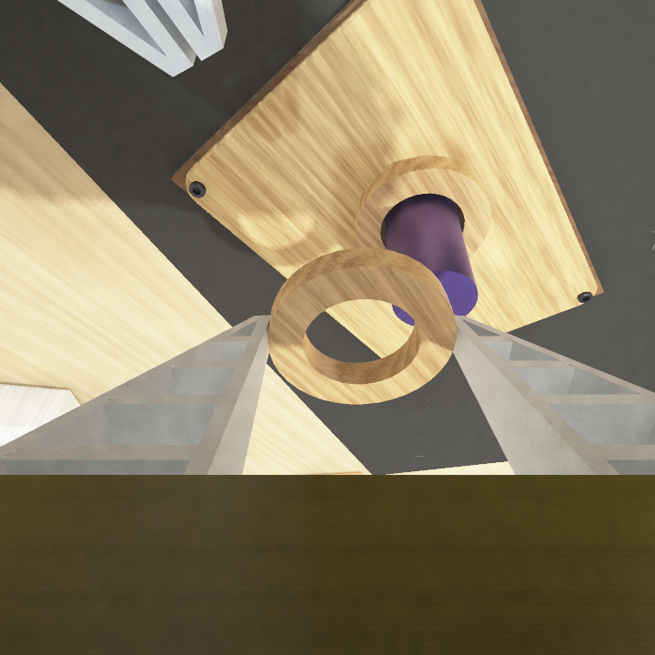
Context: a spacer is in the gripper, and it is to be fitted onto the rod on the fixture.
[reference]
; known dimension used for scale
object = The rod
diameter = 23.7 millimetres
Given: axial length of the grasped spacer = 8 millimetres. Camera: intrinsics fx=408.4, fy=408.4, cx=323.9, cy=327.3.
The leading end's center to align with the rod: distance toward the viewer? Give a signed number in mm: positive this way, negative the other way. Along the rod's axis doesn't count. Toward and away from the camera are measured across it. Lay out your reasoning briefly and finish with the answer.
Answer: Leading end at [359, 324], rod at [434, 301]
Gap along the axis ≈ 15.0 mm
Pushed straight on, it lands at [358, 282]
Its miss has a component of 27.6 px toward the viewer
Scale that way ≈ 2.5 px/mm
Offset = 27.6 / 2.5 = 11.0 mm
Answer: -11.0

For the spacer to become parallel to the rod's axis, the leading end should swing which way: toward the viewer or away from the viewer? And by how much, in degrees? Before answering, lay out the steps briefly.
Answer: Leading end at [359, 324]
10 mm back along its center line: [362, 353]
If it were straight, that would be at [359, 357]
The difference has a component of 3.9 px toward the viewer
At about 2.55 px/mm, that's 3.9 / 2.55 = 1.5 mm
Its rear end leans asin(1.5 / 10) = 9° that way, so its leading end points away from the viewer
Answer: 9° toward

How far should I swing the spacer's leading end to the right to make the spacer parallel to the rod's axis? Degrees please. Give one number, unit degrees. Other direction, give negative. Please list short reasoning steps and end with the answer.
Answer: Leading end at [359, 324]
10 mm back along its center line: [362, 353]
If it were straight, that would be at [359, 357]
The difference has a component of 3.2 px to the right
At about 4.31 px/mm, that's 3.2 / 4.31 = 0.7 mm
Its rear end leans asin(0.7 / 10) = 4° that way, so its leading end points to the left
Answer: 4

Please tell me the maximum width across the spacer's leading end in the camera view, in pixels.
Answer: 179

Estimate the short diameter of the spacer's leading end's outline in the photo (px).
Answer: 134

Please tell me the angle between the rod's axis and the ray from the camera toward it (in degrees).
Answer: 48

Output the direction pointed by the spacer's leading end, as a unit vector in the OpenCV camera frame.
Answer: [0.00, -0.66, 0.75]
